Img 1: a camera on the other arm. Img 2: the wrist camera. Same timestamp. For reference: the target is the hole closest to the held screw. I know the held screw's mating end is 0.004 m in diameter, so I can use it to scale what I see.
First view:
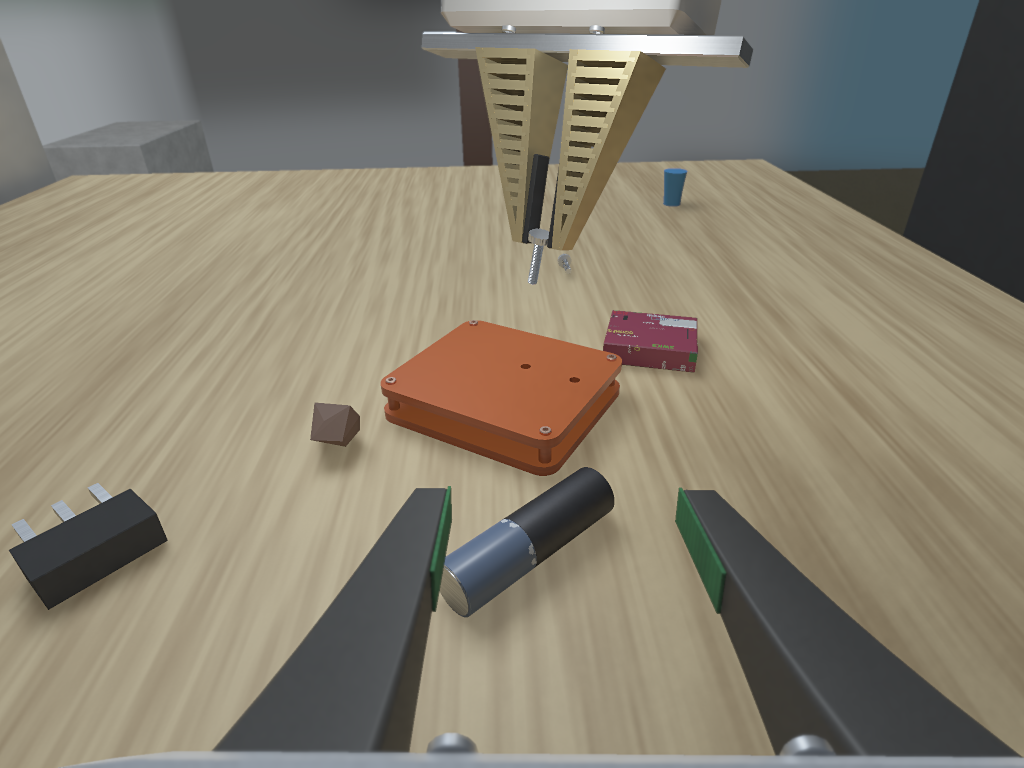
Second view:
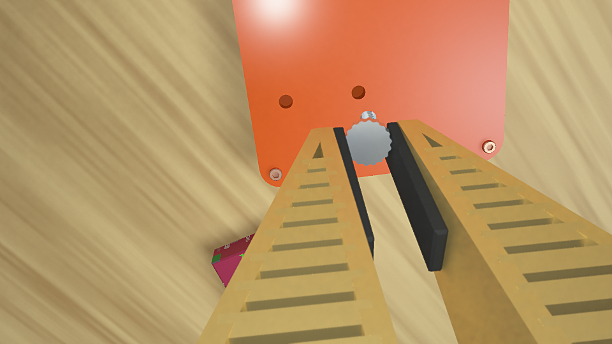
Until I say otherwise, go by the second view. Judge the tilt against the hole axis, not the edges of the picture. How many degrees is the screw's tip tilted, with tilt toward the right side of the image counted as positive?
11.1°
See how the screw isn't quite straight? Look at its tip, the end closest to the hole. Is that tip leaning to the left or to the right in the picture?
Right
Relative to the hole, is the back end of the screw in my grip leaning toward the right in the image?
No
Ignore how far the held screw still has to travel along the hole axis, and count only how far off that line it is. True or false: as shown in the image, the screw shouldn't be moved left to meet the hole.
True
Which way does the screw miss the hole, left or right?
left
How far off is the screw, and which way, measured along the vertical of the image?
2 mm toward the top
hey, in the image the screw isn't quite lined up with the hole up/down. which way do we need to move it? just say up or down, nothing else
down
